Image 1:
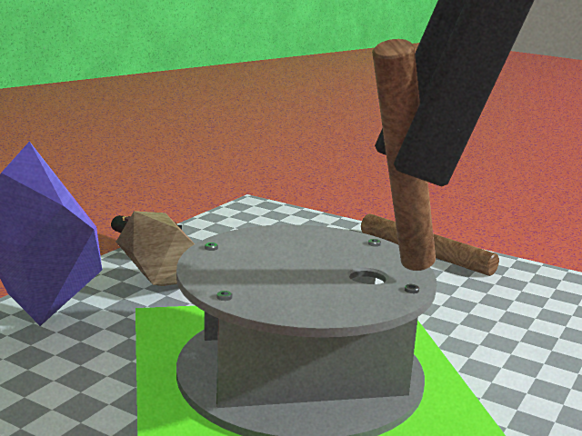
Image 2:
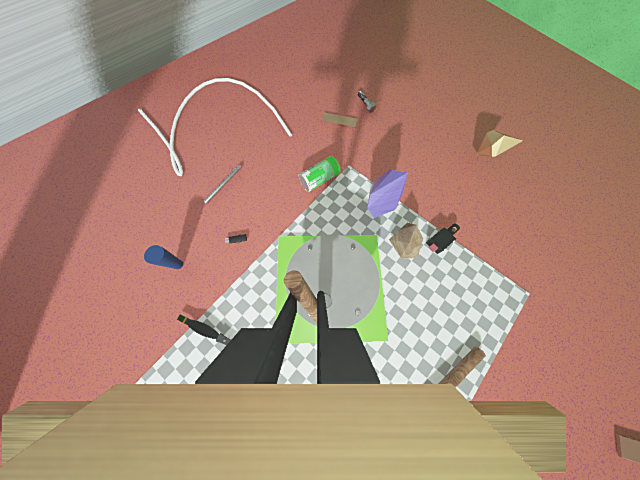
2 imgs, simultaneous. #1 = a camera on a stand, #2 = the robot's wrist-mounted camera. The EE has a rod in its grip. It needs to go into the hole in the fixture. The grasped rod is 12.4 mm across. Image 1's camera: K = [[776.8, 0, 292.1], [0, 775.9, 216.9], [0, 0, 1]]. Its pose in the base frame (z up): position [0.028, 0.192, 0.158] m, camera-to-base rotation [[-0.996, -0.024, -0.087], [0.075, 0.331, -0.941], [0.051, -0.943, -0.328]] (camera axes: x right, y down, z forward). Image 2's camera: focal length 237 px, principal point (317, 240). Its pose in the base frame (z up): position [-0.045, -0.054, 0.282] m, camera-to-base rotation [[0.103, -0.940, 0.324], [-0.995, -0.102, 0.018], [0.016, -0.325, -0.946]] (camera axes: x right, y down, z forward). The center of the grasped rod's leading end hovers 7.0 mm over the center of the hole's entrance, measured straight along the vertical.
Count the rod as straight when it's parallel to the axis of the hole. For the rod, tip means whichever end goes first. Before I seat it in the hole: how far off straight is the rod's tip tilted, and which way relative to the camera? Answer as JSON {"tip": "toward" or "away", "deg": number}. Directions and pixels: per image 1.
{"tip": "away", "deg": 20}

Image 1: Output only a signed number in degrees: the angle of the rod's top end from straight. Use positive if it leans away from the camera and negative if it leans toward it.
-20

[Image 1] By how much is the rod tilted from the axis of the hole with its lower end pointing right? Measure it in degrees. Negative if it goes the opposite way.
11

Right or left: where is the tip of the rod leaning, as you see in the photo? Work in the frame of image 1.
right
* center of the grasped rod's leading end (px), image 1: (418, 260)
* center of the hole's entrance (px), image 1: (367, 275)
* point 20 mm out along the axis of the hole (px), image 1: (372, 223)
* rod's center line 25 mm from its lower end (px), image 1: (411, 205)
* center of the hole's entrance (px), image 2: (324, 300)
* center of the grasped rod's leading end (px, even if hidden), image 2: (321, 319)
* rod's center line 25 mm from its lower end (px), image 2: (314, 309)
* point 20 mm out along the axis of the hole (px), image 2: (325, 298)
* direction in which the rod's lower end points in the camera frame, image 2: [0.24, 0.57, 0.79]
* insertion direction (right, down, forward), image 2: [-0.02, 0.32, 0.95]
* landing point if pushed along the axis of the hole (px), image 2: (321, 319)
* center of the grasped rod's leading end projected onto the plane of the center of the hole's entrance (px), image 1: (416, 278)
